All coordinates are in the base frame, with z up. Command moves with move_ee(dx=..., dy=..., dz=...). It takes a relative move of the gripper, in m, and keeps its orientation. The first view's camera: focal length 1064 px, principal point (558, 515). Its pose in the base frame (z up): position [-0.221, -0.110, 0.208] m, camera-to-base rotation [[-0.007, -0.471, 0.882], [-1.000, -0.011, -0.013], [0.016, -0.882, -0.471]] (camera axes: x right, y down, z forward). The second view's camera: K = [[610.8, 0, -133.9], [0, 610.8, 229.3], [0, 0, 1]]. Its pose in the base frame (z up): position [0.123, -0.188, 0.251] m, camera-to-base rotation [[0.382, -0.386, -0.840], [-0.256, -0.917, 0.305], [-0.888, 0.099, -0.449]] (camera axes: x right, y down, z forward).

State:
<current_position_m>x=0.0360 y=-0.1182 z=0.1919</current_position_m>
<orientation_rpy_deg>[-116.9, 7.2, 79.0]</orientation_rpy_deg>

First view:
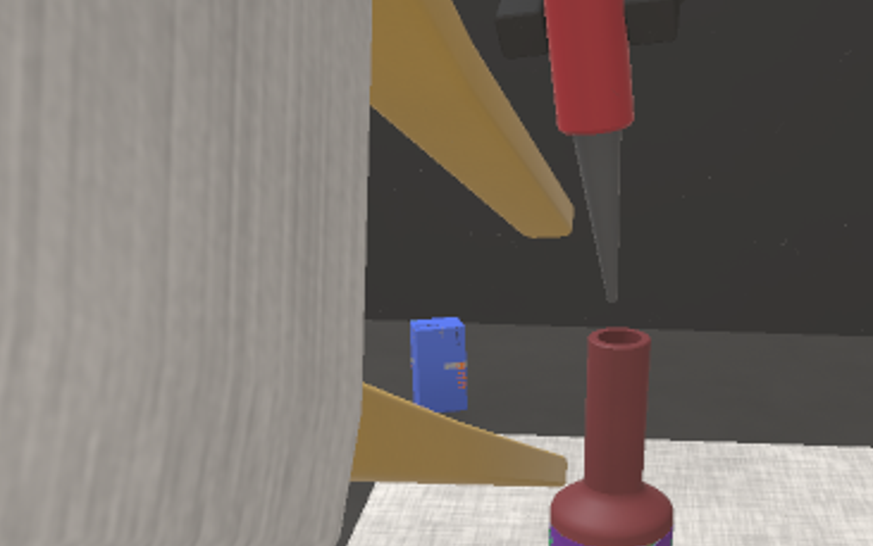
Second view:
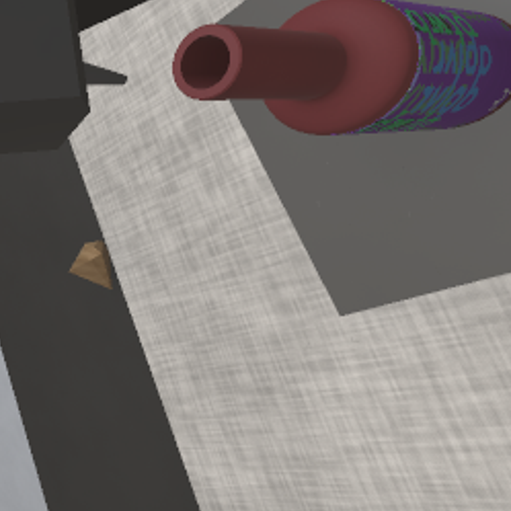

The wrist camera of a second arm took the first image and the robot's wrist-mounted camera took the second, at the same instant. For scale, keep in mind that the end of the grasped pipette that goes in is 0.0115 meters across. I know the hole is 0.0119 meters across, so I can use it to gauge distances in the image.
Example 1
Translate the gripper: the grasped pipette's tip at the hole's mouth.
move_ee(dx=0.0111, dy=-0.0030, dz=-0.0131)

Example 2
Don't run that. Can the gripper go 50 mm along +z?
move_ee(dx=0.0000, dy=0.0000, dz=0.0500)
